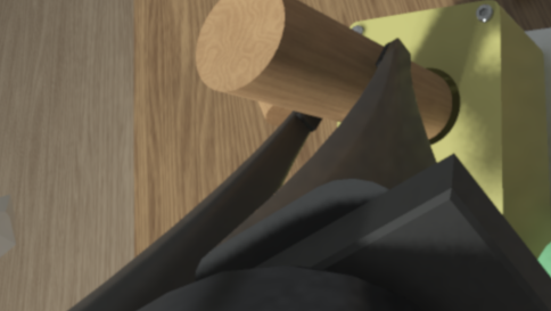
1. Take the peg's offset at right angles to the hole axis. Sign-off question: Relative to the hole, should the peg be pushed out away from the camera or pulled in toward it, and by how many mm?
In toward the camera, 1.4 mm
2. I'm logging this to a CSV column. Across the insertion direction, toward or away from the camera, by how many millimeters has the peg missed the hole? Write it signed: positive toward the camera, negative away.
-1.4
